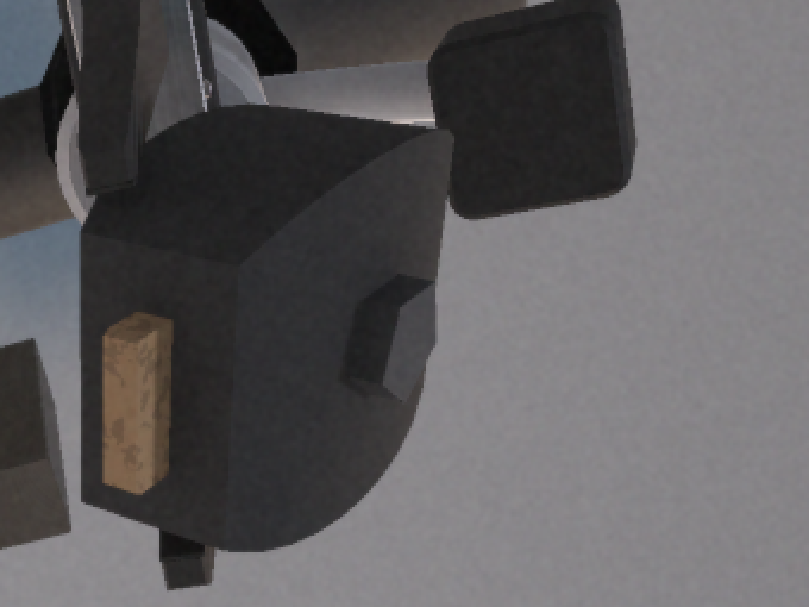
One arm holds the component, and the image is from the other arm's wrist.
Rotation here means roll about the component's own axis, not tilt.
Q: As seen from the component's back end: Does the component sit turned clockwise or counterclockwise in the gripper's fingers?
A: counterclockwise
